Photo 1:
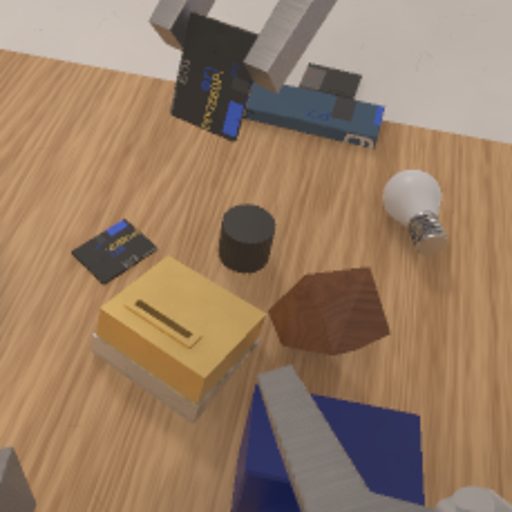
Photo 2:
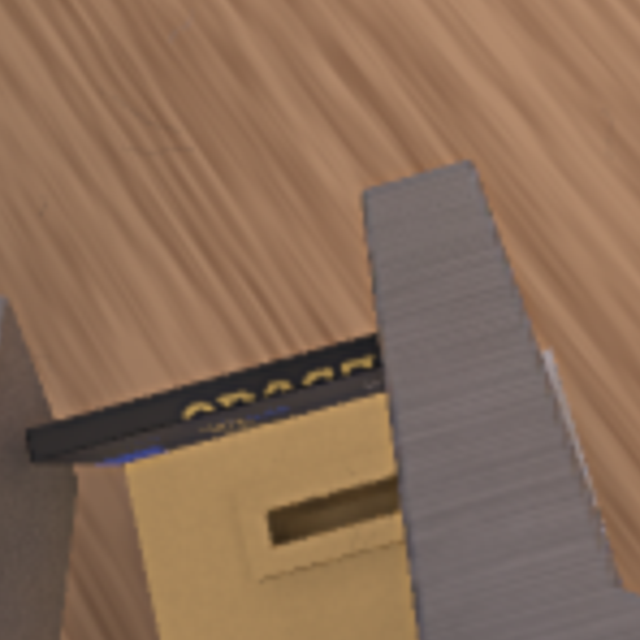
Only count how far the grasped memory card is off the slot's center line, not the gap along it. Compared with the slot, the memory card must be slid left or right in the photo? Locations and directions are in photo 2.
Left
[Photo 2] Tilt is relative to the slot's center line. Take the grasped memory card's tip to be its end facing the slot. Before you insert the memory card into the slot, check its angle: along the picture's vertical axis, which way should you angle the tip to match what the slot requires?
Down
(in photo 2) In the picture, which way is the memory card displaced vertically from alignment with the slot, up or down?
Down
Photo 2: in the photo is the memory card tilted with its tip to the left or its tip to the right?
left
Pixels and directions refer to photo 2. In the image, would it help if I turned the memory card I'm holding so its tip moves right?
Yes
